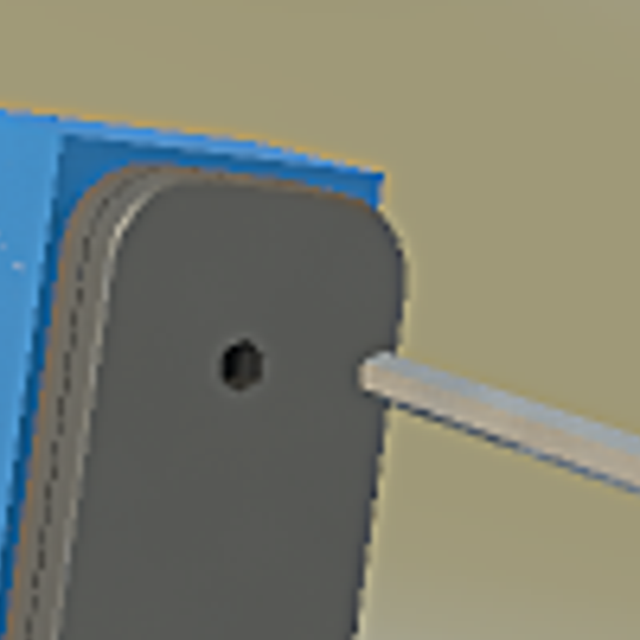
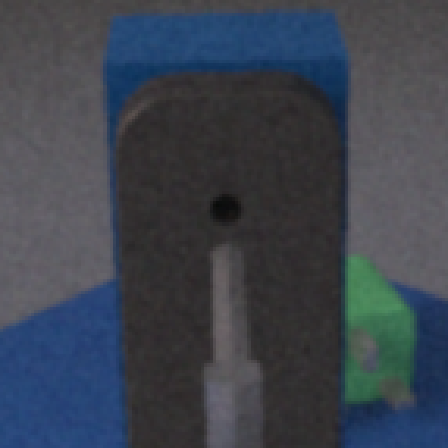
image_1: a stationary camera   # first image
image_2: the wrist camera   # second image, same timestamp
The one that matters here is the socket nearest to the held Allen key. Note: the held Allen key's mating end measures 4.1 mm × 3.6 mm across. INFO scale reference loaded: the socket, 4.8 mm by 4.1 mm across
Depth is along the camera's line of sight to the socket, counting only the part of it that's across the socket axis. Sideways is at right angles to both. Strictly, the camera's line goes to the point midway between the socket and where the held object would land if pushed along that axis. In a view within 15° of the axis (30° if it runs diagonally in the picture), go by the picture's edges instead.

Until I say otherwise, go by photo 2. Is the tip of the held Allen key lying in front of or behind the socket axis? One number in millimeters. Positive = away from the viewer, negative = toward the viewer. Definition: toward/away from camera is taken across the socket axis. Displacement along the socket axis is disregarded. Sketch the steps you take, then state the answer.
Photo 2: tip at (227, 257), socket at (225, 209)
Photo 1: tip at (379, 375), socket at (241, 366)
Let g be the gap along the axis, d the offset away from photo 2's camera, and s the offset to the right in photo 2
s ≈ 0.0 mm
In photo 2 it looks 5.6 mm out along the axis: 0.38 g + 0.92 d = 5.6
In photo 1 it looks 10.6 mm out along the axis: 0.5 g + 0.2 d + 0.84 s = 10.6
Solving: g = 22.5 mm, d = -3.2 mm
=> -3.2
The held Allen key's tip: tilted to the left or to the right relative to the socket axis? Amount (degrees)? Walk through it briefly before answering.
Tip at (227, 257)
30 mm back along its center line: (232, 382)
If it were straight, that would be at (232, 382)
The difference has a component of 0.0 px to the right
At about 10.1 px/mm, that's 0.0 / 10.1 = 0.0 mm
Its rear end leans asin(0.0 / 30) = 0° that way
=> 0 degrees
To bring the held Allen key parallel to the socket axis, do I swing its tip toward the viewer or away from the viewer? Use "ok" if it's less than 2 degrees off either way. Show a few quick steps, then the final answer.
If it were straight, the held Allen key would be seen about 24° from end-on
It's seen about 24° from end-on
Its rear end leans 24 - 24 = 0°
=> ok
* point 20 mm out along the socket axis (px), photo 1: (358, 409)
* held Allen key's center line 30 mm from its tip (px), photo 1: (587, 447)
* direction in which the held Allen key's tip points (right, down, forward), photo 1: [-0.35, -0.04, 0.94]
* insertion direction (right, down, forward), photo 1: [-0.35, -0.04, 0.94]
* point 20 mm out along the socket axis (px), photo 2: (228, 273)
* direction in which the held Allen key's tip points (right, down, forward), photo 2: [-0.02, -0.39, 0.92]
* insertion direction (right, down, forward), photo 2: [-0.02, -0.39, 0.92]
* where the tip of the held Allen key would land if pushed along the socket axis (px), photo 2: (224, 187)
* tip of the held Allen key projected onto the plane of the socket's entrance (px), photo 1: (246, 329)
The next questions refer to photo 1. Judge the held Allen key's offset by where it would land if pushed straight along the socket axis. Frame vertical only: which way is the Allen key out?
Toward the top
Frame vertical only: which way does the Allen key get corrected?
Toward the bottom
